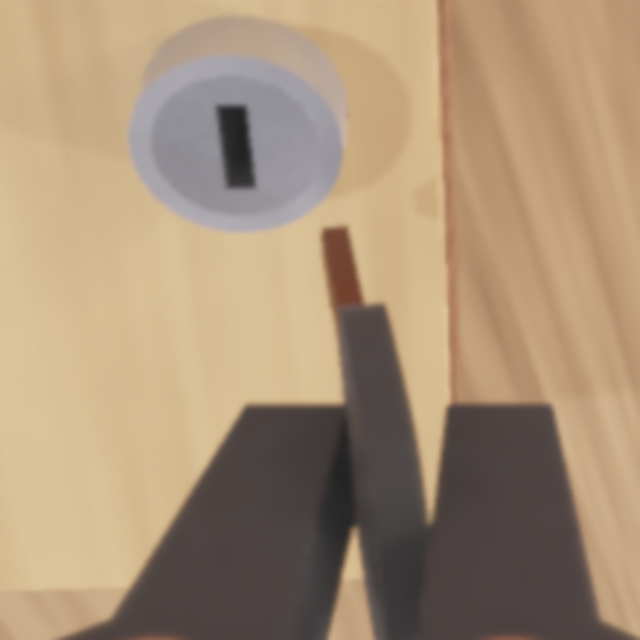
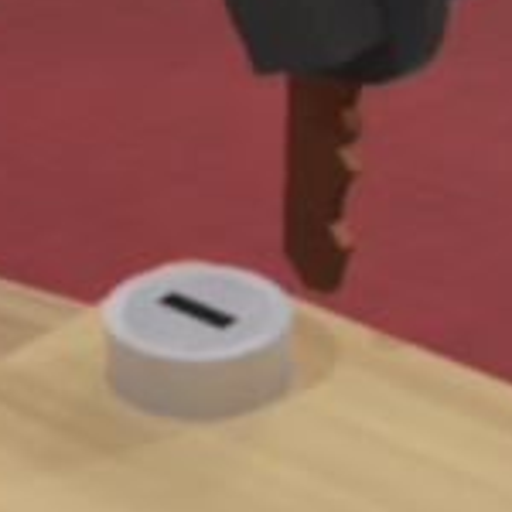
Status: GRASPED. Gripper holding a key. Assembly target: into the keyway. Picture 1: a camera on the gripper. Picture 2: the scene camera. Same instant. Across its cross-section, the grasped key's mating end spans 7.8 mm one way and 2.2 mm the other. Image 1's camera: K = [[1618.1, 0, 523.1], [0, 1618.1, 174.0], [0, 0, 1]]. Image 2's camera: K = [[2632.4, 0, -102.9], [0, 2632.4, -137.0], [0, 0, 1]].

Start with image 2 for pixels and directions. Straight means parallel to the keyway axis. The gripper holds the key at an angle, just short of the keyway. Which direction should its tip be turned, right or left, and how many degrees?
Right, 3 degrees
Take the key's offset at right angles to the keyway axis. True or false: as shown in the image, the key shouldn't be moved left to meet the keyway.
False
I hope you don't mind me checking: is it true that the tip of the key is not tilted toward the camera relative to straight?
No
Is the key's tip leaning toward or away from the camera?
It's leaning toward the camera.
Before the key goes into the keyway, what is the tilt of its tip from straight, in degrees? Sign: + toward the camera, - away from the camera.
+10°
